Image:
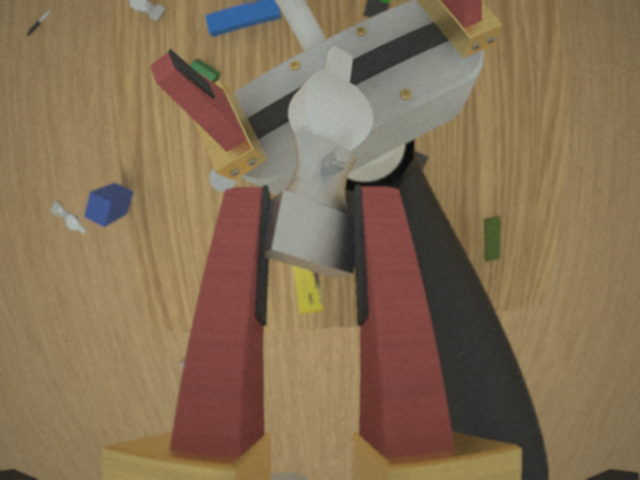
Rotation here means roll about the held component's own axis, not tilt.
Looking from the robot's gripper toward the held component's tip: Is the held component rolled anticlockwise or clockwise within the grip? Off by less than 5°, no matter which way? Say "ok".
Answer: Clockwise
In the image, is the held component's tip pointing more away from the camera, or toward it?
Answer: Away
